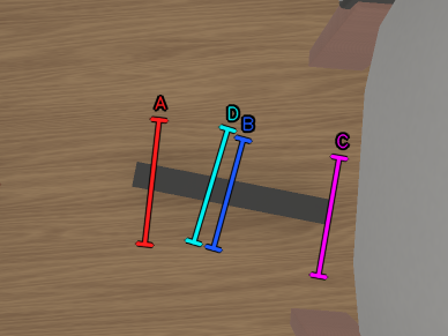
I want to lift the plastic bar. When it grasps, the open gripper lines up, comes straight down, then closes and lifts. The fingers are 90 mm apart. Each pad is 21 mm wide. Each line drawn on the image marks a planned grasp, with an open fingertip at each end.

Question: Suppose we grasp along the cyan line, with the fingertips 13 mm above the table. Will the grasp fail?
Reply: No
